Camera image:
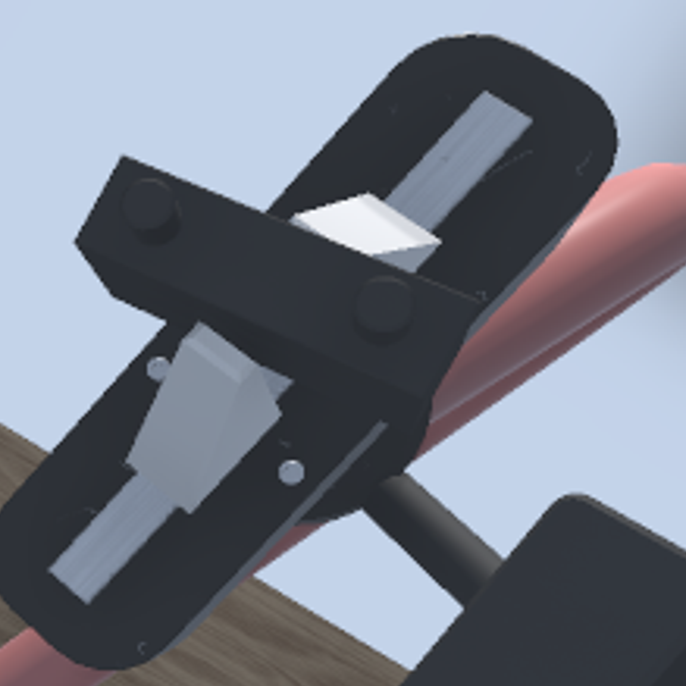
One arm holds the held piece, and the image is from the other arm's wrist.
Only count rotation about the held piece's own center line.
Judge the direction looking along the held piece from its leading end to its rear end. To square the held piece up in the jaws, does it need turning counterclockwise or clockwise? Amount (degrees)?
Clockwise, 12 deg
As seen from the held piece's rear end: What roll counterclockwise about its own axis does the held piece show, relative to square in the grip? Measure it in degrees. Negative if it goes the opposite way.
-12
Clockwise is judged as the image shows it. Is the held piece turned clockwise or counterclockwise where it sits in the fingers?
Counterclockwise
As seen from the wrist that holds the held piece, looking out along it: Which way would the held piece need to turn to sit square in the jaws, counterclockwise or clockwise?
Counterclockwise
